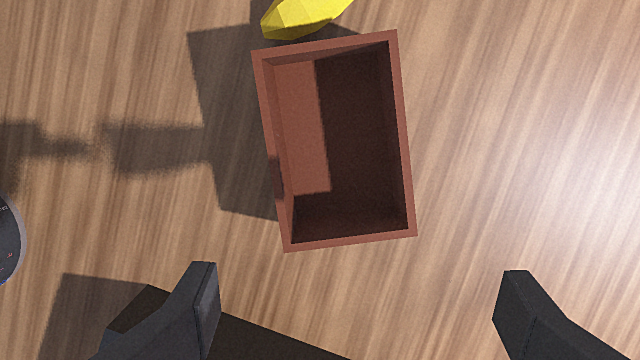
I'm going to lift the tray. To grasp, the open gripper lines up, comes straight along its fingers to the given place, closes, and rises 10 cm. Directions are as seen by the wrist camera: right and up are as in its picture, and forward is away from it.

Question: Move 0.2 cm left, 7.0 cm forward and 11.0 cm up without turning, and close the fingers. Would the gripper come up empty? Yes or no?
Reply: Yes

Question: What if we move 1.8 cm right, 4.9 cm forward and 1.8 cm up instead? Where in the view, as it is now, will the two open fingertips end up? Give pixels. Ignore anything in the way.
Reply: (294, 209) and (491, 214)

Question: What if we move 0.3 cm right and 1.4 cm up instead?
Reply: (230, 239) and (508, 246)

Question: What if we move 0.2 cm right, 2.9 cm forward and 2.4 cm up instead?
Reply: (245, 198) and (469, 204)

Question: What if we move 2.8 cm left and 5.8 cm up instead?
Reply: (118, 81) and (395, 88)
